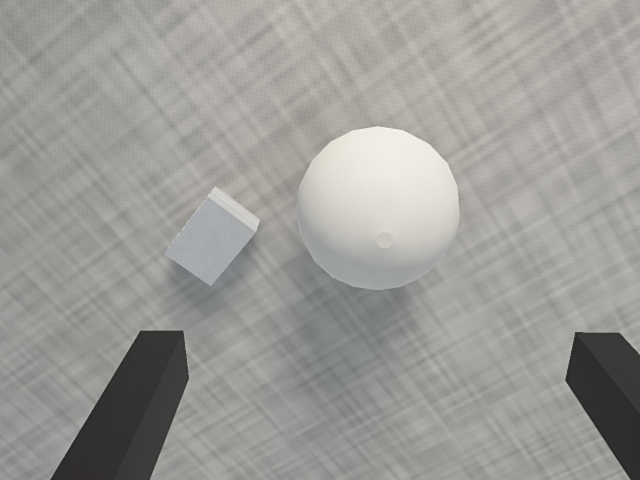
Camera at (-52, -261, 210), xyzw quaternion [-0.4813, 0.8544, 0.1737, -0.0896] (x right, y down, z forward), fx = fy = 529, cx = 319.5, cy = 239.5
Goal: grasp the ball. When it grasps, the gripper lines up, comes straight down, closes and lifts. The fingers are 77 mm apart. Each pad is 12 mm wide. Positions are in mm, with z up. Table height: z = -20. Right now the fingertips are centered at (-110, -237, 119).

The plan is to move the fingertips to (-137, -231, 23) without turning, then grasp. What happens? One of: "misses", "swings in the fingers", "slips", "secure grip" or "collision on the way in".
slips

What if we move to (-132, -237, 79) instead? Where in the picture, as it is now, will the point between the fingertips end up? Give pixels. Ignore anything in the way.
(401, 326)
